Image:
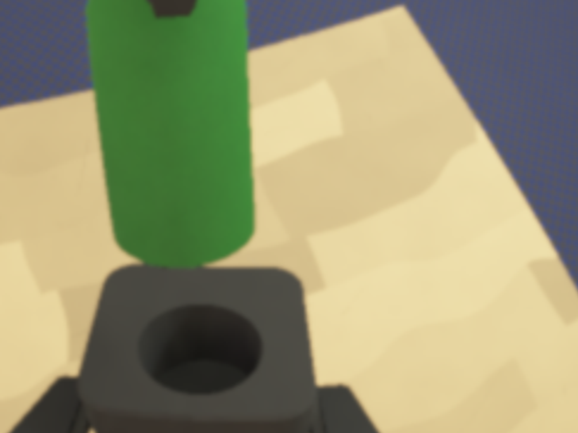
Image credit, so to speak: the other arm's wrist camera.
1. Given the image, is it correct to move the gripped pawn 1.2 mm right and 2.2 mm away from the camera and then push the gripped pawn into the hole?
Not yet. That move goes the wrong way. Tilt the gripped pawn's back end 9° towards the camera, pivoting on its leading end. Shift the gripped pawn 1.2 mm right and 2.2 mm towards the camera. Then guide it straight in.
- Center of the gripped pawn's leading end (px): (184, 229)
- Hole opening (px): (200, 346)
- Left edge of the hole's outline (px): (137, 348)
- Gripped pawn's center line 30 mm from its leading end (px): (168, 48)
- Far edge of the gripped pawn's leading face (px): (183, 198)
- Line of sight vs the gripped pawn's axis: 58°
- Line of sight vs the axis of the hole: 37°
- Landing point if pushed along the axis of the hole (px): (192, 338)
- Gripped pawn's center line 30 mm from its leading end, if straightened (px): (175, 59)
